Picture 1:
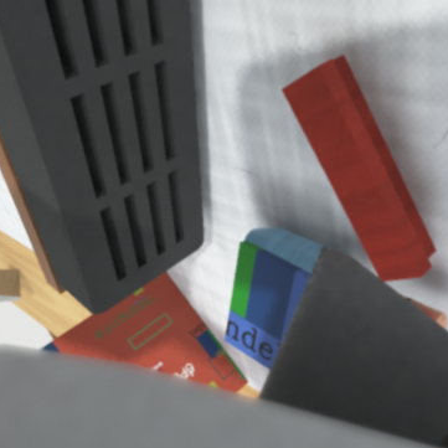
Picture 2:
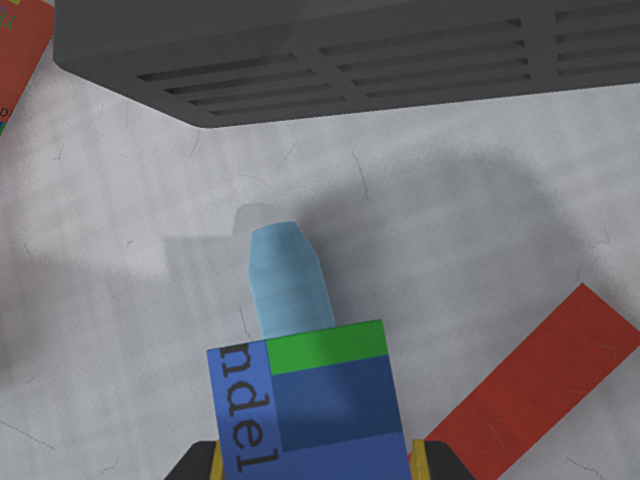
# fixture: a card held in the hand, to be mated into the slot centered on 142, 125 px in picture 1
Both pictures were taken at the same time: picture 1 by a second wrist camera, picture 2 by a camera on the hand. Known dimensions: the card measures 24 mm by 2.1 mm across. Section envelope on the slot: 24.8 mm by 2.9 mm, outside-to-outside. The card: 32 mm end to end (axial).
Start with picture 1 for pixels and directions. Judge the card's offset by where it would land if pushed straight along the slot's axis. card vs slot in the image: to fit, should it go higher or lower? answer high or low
high
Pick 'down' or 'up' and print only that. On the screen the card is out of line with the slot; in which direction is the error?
down
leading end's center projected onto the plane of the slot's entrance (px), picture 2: (296, 69)
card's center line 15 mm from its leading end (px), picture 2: (313, 446)
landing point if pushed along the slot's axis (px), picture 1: (123, 205)
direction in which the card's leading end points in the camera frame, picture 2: [-0.17, -0.98, 0.12]
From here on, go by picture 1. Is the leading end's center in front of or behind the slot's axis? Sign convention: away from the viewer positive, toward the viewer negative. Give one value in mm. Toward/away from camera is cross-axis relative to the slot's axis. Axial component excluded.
10.1
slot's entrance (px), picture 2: (436, 73)
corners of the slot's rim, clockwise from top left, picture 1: (128, 74), (140, 70), (154, 168), (144, 173)
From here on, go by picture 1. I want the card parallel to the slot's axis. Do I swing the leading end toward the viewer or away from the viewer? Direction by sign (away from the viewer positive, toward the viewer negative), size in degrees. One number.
-8
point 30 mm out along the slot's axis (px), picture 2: (438, 284)
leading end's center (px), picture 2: (294, 334)
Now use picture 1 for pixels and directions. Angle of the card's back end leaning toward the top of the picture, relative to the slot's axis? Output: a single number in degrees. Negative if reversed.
7
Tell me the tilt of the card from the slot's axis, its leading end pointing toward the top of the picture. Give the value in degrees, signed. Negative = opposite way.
-7
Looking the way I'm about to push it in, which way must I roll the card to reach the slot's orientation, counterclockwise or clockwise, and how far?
Counterclockwise, 22°.
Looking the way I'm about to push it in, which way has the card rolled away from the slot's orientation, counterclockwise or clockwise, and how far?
Clockwise, 22°.
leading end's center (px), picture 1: (234, 291)
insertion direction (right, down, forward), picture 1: [-0.77, -0.56, 0.32]
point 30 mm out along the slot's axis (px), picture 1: (240, 193)
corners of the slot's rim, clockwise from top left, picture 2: (350, 80), (527, 57), (528, 65), (356, 86)
